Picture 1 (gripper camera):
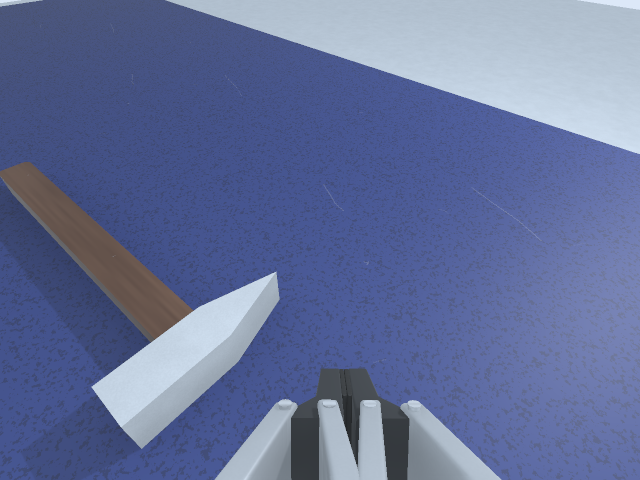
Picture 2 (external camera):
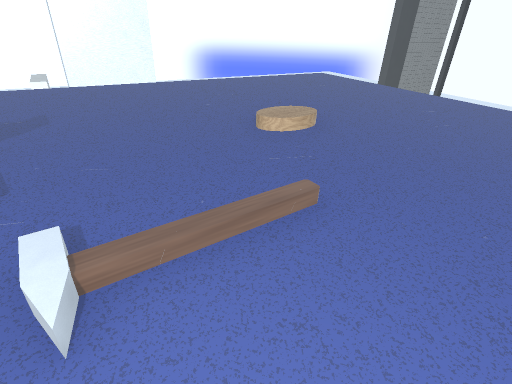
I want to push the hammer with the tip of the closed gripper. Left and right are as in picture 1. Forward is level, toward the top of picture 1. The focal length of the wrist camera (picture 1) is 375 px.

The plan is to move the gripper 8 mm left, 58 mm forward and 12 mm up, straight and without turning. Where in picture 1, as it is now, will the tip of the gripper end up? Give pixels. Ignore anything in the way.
(323, 273)

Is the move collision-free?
Yes.

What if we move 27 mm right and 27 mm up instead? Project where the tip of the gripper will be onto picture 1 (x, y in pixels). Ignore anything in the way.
(416, 362)
